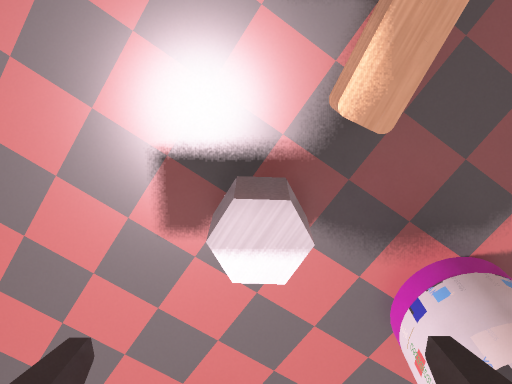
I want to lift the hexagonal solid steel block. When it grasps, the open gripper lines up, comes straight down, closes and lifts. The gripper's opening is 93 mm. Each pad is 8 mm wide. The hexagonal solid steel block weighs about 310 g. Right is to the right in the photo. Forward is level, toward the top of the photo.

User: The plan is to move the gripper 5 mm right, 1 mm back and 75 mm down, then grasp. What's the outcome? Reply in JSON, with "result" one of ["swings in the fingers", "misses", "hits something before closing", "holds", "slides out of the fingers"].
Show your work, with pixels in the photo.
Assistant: Open fingertips: (167, 230) and (370, 229)
Their height above the table: 13 mm
Way in: clear.
The fingers overlap it by 16 mm from their tips.
Width at the pads: 45 mm
Once gripped, the pads press on it head-on.
Weight: about 310 g
Center of mass: (260, 228), 1 mm horizontally from the middle of where it's gripped
The pads can hold that.
Answer: {"result": "holds"}

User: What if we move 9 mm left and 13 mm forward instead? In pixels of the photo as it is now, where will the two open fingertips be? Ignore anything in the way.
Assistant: (52, 308) and (399, 307)

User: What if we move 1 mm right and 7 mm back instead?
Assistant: (101, 368) and (428, 367)

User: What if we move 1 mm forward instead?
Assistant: (92, 344) and (426, 343)

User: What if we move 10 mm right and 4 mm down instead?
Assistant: (132, 337) and (456, 336)
